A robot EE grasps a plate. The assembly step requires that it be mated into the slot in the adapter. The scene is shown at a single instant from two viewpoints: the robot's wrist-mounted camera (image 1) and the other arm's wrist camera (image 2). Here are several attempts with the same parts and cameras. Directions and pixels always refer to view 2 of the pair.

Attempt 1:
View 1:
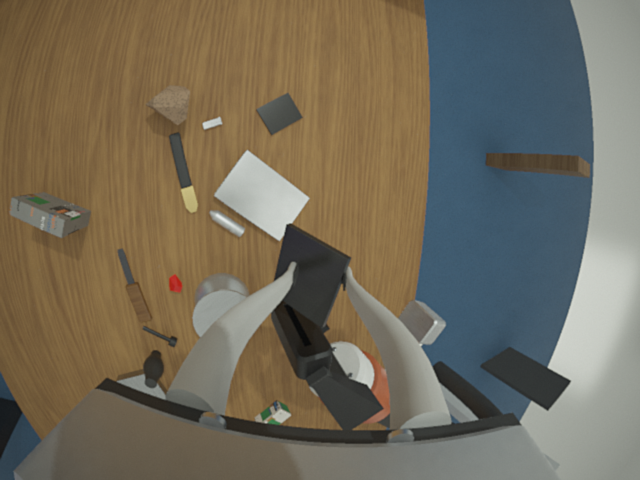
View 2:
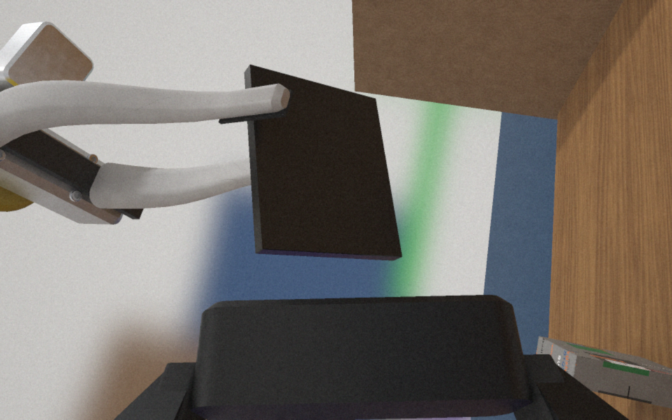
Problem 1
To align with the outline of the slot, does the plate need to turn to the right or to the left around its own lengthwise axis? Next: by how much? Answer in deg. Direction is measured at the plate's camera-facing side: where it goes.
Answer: left, 32 degrees
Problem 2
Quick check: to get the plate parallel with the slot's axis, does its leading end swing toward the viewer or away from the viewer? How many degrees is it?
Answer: toward, 10 degrees
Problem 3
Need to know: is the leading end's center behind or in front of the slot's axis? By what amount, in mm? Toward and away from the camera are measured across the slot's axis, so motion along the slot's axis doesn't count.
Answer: behind, 1 mm
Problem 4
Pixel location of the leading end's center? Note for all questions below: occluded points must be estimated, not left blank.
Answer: (334, 255)
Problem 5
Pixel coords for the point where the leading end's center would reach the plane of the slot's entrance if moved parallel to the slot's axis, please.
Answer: (336, 316)
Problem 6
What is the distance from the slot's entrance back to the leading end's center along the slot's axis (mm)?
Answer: 17 mm

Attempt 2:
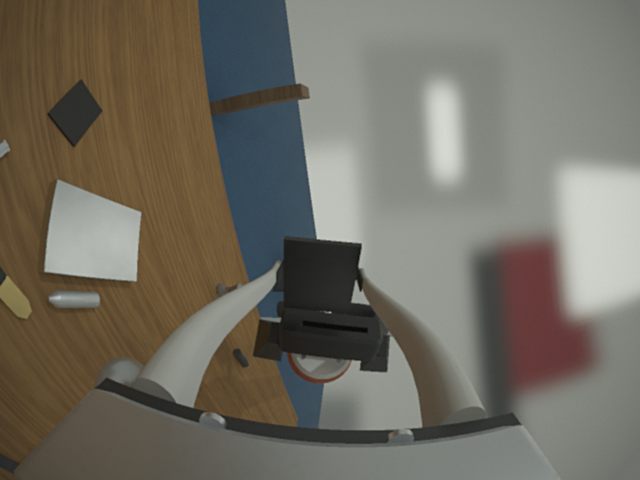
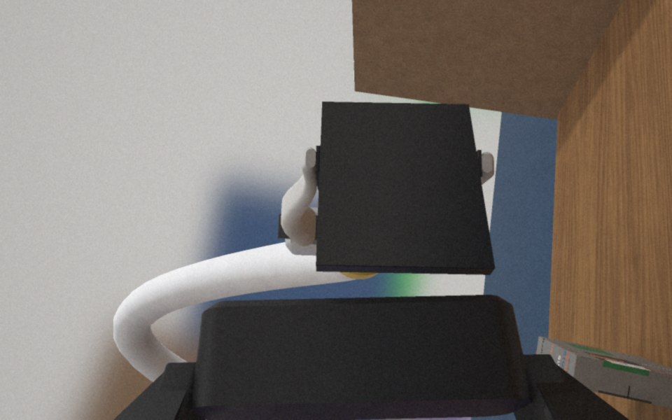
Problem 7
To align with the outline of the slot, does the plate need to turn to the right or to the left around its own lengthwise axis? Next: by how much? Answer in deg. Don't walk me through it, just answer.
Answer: left, 1 degree
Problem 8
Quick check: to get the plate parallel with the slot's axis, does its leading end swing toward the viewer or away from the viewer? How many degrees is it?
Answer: 0 degrees
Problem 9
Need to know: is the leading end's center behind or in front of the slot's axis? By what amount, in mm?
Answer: in front, 4 mm
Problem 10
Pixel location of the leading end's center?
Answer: (404, 270)
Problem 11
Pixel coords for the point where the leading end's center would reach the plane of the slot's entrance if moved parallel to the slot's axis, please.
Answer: (408, 306)
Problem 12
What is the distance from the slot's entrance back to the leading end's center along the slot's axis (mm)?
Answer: 9 mm

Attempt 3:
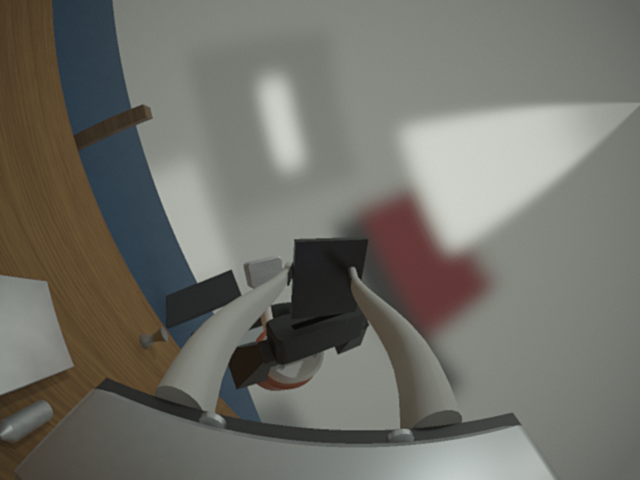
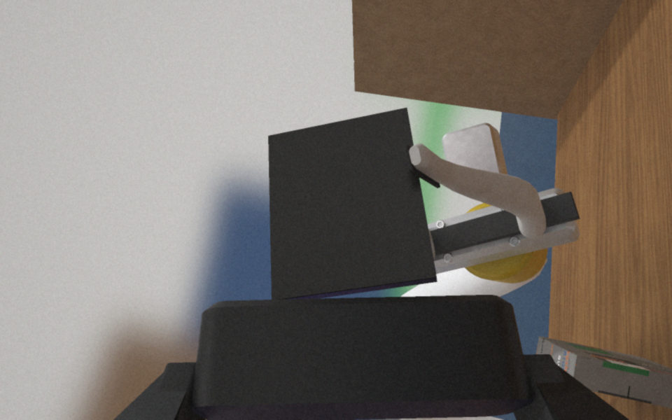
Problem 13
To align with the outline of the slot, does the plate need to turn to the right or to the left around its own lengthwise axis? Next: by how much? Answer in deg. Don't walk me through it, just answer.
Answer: right, 13 degrees
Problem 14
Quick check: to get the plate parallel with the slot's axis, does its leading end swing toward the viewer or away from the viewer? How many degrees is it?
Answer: toward, 4 degrees
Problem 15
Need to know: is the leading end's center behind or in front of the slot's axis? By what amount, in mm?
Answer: behind, 4 mm
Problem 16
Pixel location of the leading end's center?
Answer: (353, 291)
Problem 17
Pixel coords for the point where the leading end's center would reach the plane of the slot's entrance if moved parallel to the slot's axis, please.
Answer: (354, 320)
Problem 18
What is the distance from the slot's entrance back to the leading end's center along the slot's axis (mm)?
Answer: 8 mm

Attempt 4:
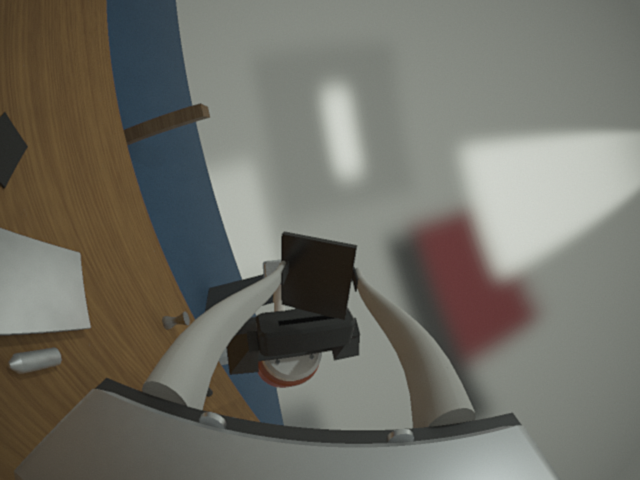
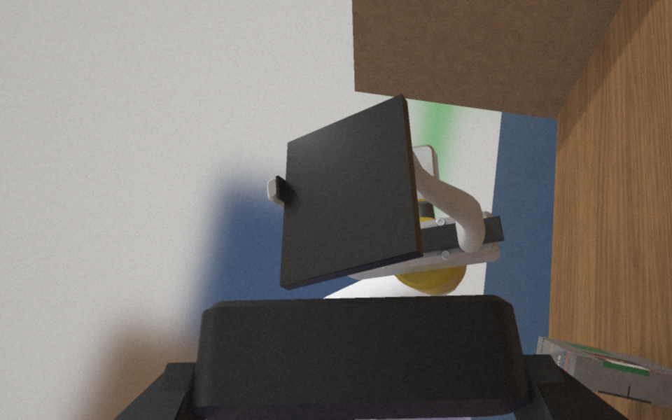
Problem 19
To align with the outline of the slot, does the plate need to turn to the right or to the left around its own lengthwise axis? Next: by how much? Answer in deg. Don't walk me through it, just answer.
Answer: right, 32 degrees
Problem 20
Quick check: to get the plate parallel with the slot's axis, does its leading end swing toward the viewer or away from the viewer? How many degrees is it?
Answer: 0 degrees
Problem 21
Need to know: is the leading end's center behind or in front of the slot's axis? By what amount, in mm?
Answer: behind, 7 mm
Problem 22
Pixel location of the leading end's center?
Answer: (346, 272)
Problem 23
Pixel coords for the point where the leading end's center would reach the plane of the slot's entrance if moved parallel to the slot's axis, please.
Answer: (348, 324)
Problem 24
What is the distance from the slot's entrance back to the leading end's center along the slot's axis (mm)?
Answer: 15 mm

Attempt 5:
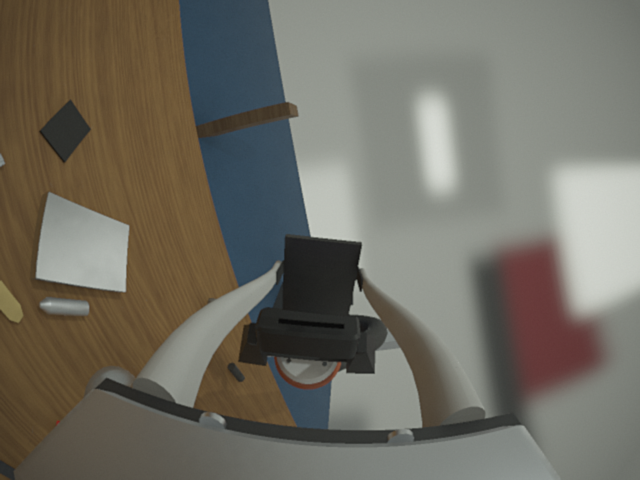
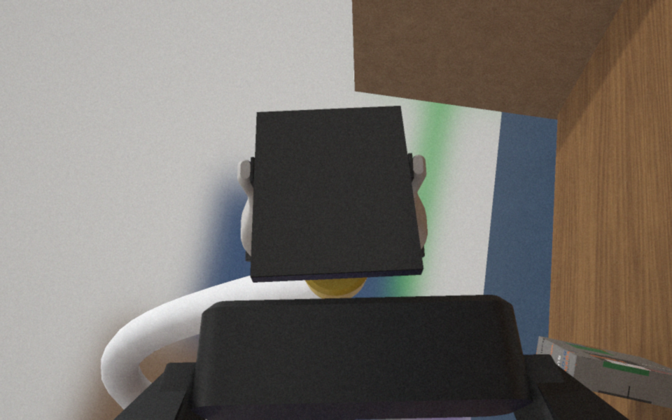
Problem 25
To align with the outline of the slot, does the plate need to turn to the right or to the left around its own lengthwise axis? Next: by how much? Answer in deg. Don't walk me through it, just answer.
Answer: 0 degrees
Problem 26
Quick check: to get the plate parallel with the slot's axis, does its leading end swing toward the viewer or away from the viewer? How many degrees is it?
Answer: toward, 2 degrees
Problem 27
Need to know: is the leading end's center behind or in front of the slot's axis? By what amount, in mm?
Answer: in front, 2 mm
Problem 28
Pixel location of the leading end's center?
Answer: (337, 276)
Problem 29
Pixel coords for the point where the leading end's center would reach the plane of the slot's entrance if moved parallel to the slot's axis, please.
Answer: (338, 313)
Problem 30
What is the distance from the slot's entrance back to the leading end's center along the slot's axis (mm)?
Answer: 10 mm

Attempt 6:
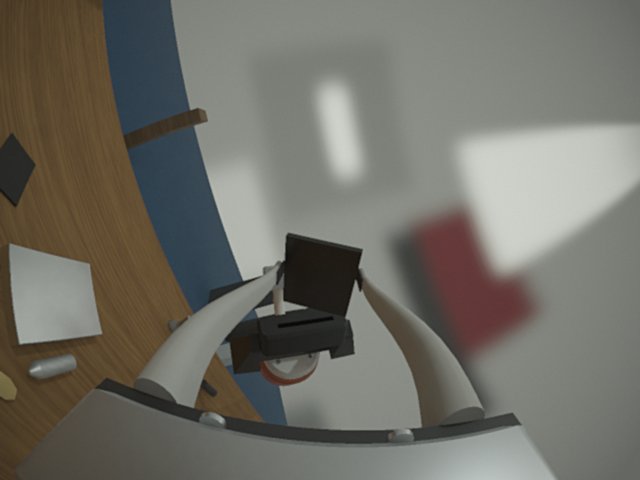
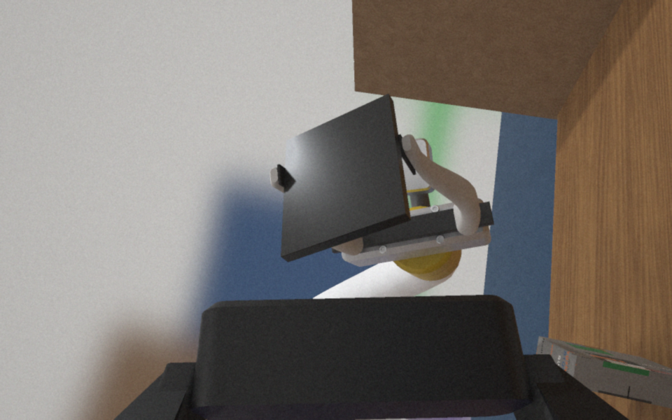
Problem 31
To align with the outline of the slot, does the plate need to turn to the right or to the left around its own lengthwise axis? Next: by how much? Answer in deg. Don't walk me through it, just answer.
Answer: right, 30 degrees
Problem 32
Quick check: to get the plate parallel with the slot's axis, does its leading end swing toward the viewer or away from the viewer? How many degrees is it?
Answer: away, 7 degrees
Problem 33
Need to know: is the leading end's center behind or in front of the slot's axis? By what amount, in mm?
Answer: behind, 17 mm
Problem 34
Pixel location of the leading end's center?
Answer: (342, 239)
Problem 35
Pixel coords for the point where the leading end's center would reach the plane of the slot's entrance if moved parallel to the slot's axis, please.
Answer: (346, 335)
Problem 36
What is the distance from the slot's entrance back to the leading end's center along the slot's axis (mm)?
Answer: 30 mm
